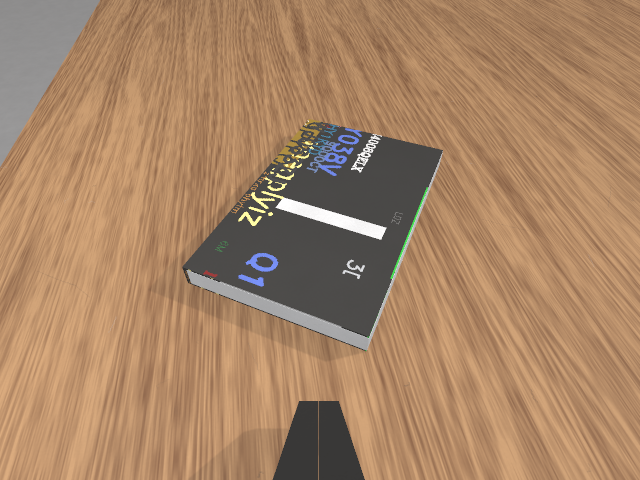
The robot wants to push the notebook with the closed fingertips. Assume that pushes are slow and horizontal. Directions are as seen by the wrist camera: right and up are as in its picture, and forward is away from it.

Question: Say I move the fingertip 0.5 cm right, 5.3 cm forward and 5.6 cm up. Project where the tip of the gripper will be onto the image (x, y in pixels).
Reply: (329, 250)

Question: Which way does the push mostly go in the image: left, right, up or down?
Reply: up

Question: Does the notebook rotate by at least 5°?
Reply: No.
